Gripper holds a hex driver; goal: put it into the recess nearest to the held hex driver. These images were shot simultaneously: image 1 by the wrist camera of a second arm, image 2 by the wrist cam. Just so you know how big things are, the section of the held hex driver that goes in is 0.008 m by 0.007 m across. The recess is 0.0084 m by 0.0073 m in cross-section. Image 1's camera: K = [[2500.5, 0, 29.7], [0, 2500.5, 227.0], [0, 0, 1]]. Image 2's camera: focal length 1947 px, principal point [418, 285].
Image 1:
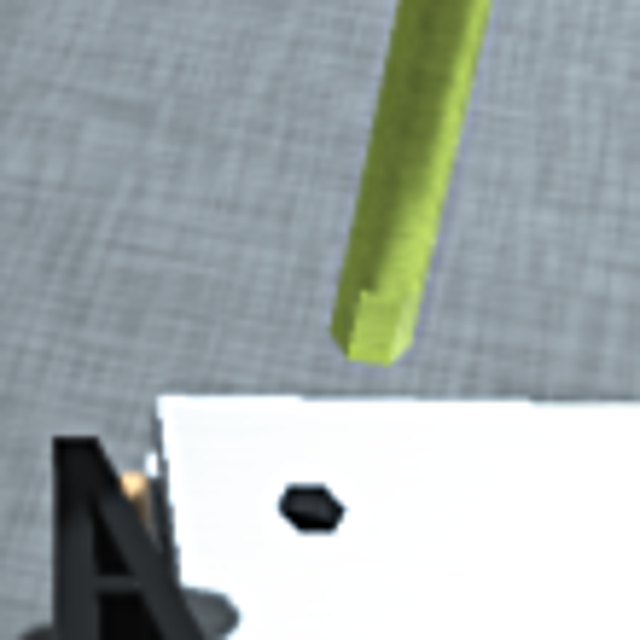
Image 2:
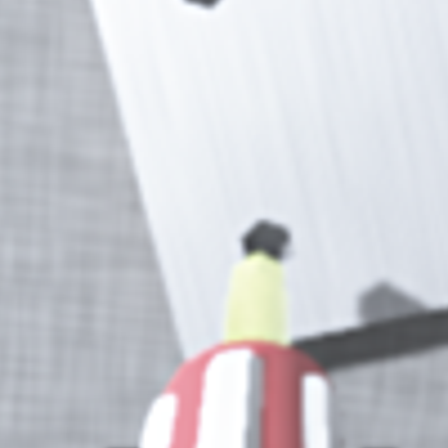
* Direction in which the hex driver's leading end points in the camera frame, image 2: [-0.06, -0.29, 0.96]
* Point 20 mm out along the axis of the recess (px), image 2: [260, 281]
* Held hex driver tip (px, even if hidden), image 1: [368, 340]
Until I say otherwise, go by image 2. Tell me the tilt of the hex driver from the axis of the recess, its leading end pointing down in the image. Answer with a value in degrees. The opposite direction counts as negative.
-2
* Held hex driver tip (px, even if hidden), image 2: [259, 280]
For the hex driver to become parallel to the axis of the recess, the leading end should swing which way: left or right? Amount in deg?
Right, 2°
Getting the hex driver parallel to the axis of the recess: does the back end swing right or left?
Left
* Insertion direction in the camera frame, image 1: [-0.10, 0.75, 0.66]
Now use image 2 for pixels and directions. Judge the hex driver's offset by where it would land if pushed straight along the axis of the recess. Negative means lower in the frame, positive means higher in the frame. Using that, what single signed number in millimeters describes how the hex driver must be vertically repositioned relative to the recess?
-1 mm
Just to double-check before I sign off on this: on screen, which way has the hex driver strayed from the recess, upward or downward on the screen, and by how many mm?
Upward, 1 mm
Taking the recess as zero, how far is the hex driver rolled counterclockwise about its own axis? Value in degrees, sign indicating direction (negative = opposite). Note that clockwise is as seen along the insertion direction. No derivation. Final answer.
-12
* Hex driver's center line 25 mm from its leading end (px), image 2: [256, 339]
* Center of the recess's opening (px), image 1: [311, 508]
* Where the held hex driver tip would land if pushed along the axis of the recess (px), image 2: [268, 236]
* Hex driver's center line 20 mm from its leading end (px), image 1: [402, 190]
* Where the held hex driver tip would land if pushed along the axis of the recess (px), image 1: [324, 511]
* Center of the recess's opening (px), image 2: [267, 245]
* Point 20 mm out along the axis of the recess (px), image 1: [345, 372]
